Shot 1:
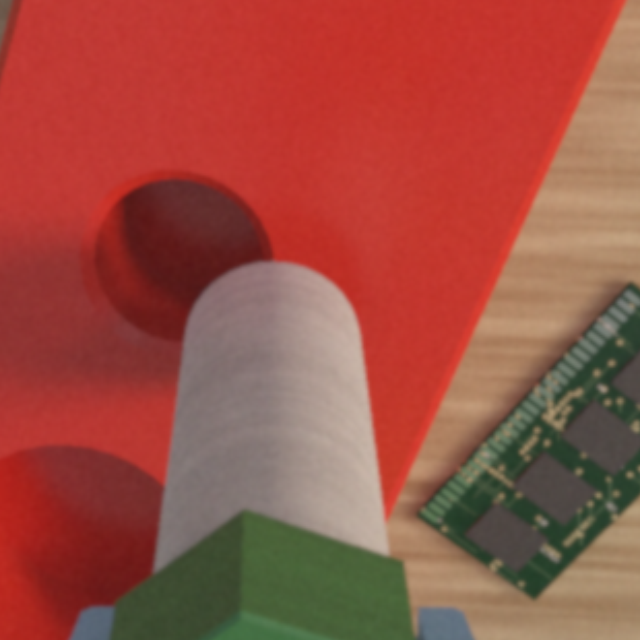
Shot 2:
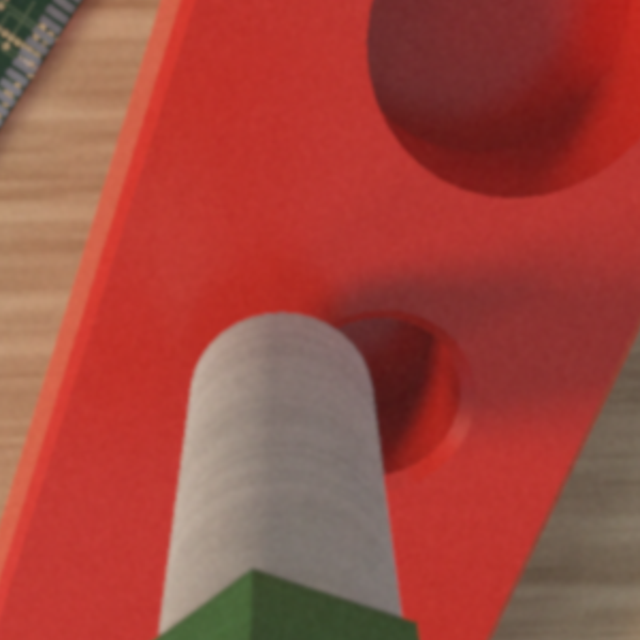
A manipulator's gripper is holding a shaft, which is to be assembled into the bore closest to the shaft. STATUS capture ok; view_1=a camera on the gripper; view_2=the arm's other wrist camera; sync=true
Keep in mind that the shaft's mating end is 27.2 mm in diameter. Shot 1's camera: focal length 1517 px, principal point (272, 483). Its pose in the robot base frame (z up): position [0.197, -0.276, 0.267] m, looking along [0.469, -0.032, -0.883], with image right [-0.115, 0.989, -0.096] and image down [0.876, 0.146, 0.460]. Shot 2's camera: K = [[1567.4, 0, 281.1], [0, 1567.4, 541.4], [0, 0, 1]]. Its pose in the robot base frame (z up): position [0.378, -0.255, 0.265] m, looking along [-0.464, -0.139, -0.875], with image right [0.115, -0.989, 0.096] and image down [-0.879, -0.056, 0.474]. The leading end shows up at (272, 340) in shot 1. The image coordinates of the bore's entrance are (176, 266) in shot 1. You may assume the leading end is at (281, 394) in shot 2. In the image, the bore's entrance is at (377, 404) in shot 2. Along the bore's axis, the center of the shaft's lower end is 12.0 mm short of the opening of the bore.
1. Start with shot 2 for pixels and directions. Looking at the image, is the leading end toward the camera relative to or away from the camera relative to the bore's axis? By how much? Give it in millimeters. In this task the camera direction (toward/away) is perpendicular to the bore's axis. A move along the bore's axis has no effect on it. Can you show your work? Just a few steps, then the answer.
Shot 2: leading end at (281, 394), bore at (377, 404)
Shot 1: leading end at (272, 340), bore at (176, 266)
Let g be the gap along the axis, d the offset away from shot 2's camera, and s the offset to the right in shot 2
s ≈ -13.8 mm
In shot 2 it looks -6.5 mm out along the axis: 0.42 g + 0.9 d + 0.06 s = -6.5
In shot 1 it looks 4.1 mm out along the axis: 0.37 g - 0.7 d + 0.62 s = 4.1
Solving: g = 11.8 mm, d = -11.8 mm
Answer: toward, 11.8 mm
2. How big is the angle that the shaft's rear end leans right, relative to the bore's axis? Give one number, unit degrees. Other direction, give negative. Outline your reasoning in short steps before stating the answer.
Leading end at (281, 394)
50 mm back along its center line: (281, 552)
If it were straight, that would be at (320, 554)
The difference has a component of 36.5 px left
At about 8.13 px/mm, that's 36.5 / 8.13 = 4.5 mm
Its rear end leans asin(4.5 / 50) = 5° that way, so its leading end points right
Answer: -5
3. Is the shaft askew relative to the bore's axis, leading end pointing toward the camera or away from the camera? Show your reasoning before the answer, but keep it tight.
If it were straight, the shaft would be seen about 24° from end-on
It's seen about 23° from end-on
Its rear end leans 24 - 23 = 1° toward the camera, so its leading end points away from the camera
Answer: away
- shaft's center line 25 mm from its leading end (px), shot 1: (272, 409)
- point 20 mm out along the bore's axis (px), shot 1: (156, 311)
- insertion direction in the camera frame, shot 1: [0.10, -0.46, 0.88]
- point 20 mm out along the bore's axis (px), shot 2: (397, 457)
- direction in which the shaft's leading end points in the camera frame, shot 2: [0.00, -0.47, 0.88]
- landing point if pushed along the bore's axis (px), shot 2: (274, 364)
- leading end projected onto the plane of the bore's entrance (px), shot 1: (279, 313)
